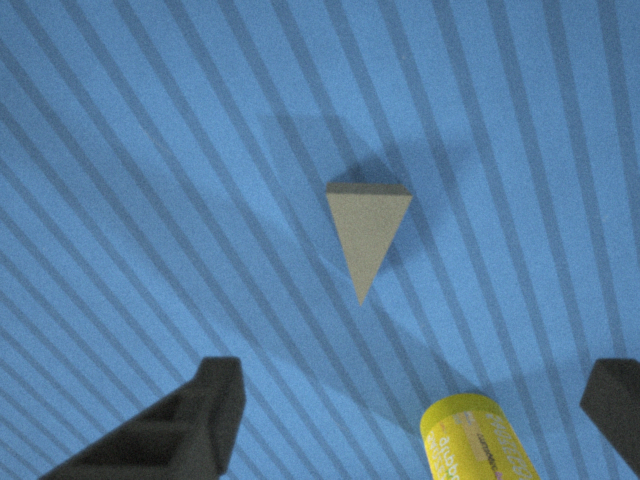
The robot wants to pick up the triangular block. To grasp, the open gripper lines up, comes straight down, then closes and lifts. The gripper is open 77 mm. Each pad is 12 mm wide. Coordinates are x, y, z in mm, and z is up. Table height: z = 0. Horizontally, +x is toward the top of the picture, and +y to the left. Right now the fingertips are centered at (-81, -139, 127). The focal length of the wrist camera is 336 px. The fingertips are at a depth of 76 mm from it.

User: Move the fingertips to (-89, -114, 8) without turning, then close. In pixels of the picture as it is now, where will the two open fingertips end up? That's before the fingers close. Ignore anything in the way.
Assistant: (251, 230) and (387, 229)

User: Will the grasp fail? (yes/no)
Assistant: yes

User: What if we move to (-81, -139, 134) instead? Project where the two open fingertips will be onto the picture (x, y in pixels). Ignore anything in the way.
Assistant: (236, 404) and (608, 408)

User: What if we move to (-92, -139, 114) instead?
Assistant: (259, 372) and (538, 374)

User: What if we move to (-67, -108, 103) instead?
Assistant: (150, 274) and (424, 273)

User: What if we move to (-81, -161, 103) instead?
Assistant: (337, 320) and (605, 320)
